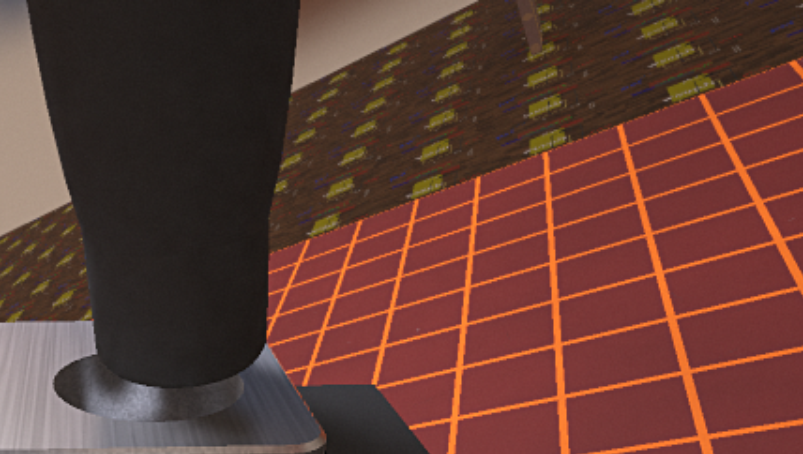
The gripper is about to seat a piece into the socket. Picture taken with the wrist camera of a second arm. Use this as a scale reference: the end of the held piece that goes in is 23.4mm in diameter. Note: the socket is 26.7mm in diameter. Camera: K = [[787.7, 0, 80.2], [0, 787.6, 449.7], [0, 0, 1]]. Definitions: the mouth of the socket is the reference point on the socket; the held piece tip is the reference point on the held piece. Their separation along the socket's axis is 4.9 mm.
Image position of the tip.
(180, 345)

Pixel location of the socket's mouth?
(147, 381)

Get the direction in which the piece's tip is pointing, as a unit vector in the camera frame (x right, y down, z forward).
[0.12, 0.80, 0.58]

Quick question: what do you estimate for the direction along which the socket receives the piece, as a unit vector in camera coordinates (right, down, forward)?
[0.01, 0.89, 0.46]

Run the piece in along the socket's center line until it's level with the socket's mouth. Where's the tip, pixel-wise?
(179, 378)

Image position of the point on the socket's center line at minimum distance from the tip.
(148, 348)

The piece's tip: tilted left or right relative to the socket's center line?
right

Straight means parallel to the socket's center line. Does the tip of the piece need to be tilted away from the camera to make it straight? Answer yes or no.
no

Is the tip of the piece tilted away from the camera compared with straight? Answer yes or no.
yes

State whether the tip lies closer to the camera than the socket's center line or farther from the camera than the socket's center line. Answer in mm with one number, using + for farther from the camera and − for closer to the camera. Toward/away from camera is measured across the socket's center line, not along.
2

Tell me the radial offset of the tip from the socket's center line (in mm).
5 mm
